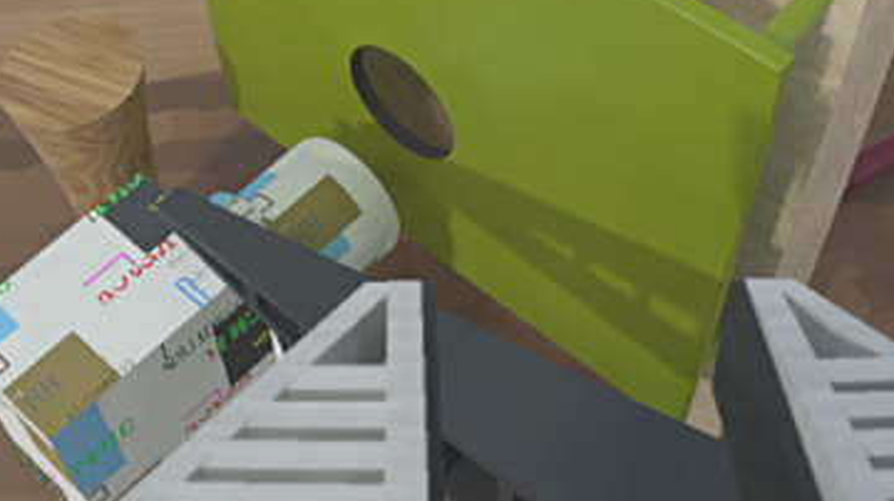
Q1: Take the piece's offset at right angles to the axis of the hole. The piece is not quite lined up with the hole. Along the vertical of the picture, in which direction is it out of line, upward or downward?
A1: Downward

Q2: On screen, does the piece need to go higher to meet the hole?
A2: Yes

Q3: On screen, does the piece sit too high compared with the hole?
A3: No

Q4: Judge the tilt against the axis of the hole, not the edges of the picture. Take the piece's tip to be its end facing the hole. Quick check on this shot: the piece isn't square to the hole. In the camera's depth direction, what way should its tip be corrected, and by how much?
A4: Toward the camera, 2°

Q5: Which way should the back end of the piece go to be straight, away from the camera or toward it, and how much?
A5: Away from the camera, 2 degrees.

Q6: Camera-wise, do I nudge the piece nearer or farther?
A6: nearer

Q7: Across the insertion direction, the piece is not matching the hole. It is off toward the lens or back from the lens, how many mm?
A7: Back from the lens, 10.1 mm.
